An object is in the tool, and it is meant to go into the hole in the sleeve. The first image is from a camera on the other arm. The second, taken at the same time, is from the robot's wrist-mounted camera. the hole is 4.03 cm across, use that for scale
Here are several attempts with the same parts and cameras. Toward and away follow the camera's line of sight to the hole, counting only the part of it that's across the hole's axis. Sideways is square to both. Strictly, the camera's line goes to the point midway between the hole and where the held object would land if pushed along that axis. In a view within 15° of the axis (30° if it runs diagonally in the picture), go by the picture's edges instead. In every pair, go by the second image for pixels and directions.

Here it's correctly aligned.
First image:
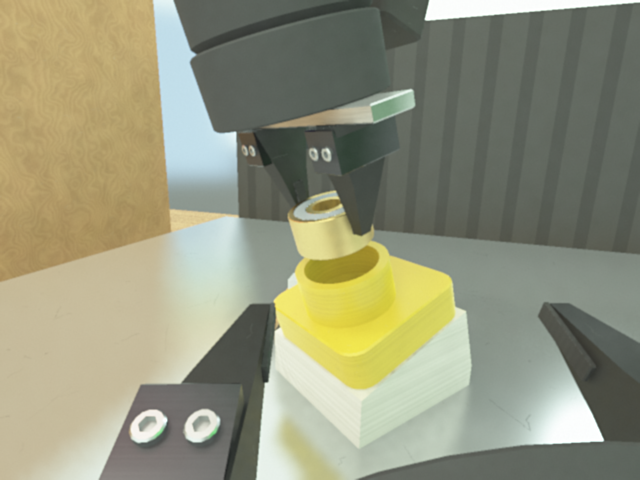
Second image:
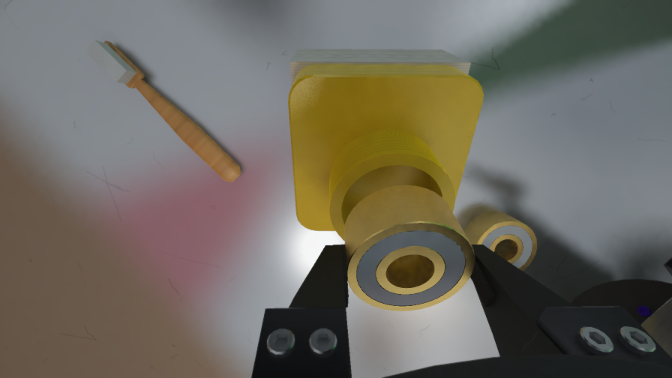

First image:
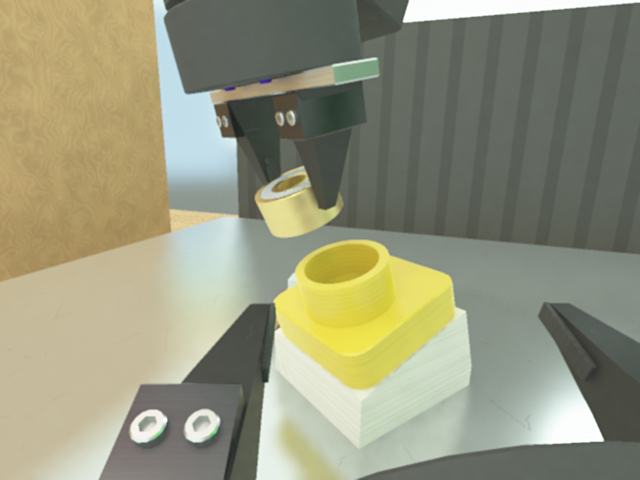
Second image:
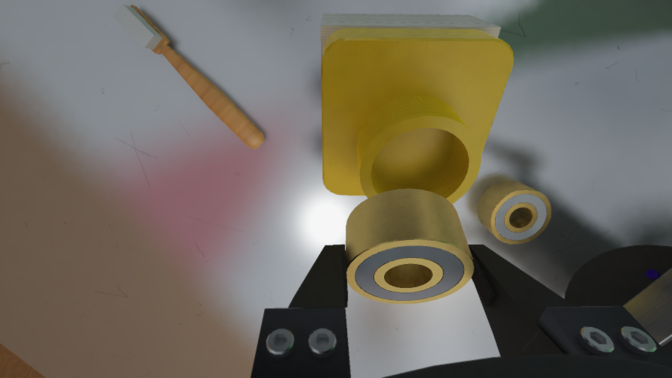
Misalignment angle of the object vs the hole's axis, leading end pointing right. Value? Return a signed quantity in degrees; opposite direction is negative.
+5
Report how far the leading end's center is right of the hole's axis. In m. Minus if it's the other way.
-0.013
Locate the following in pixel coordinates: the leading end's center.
(400, 228)
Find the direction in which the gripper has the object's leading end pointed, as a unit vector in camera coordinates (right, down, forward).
[0.04, -0.71, 0.70]

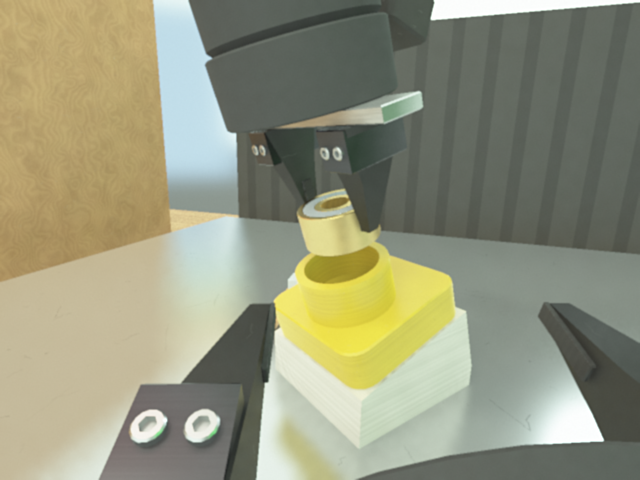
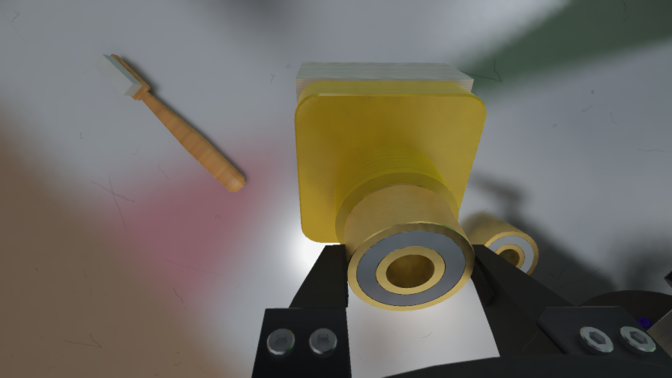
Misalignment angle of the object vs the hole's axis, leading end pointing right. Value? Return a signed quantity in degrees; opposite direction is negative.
0
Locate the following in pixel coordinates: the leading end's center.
(398, 231)
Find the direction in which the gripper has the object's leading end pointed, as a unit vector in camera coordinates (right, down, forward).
[-0.01, -0.55, 0.84]

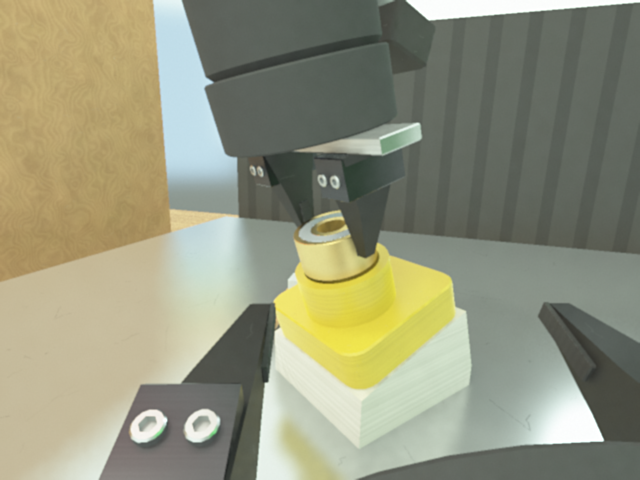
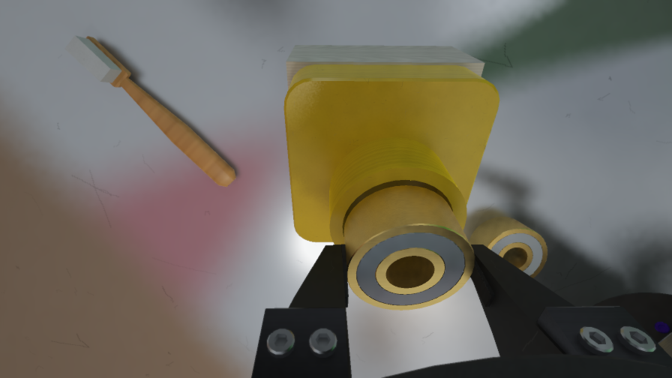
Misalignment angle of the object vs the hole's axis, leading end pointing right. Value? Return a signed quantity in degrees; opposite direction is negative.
0
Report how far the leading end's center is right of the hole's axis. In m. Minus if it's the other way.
0.000
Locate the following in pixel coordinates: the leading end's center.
(398, 230)
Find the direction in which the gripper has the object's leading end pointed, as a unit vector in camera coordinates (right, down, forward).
[-0.01, -0.57, 0.82]

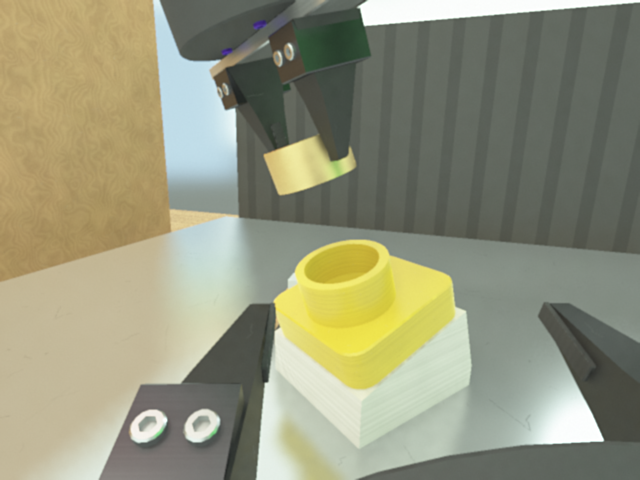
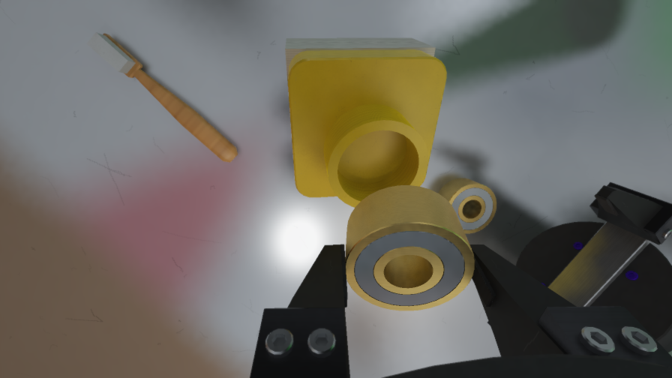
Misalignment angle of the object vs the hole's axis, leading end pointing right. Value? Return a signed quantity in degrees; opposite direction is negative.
+10
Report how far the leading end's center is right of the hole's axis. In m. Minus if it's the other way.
-0.002
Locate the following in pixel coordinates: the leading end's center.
(401, 231)
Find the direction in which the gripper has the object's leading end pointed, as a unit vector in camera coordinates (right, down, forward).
[0.08, -0.55, 0.83]

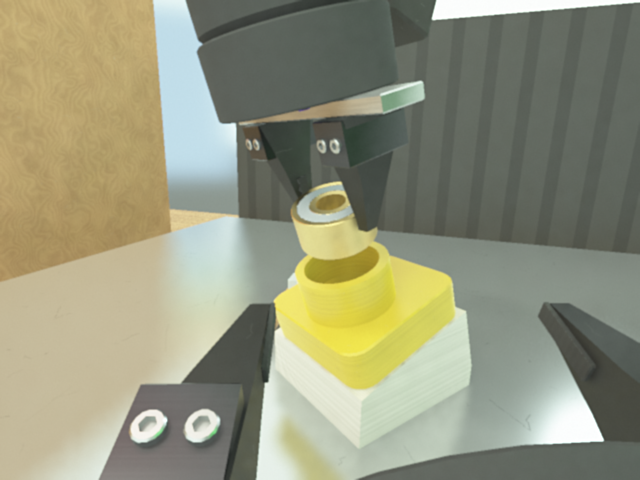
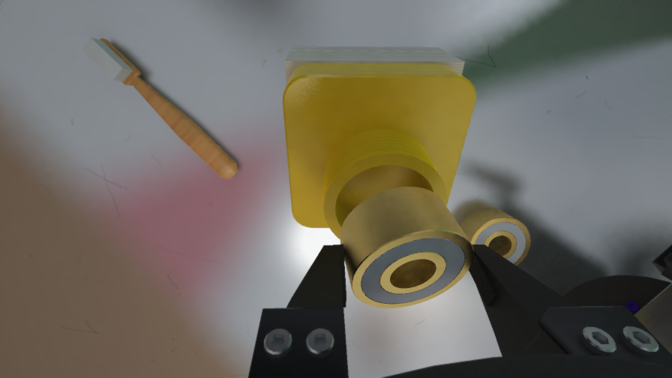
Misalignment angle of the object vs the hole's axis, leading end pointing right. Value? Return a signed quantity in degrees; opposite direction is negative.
-7
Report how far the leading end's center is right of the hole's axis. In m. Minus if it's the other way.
+0.001
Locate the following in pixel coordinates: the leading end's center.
(393, 229)
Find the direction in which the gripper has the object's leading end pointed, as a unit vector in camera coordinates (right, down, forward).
[-0.17, -0.64, 0.75]
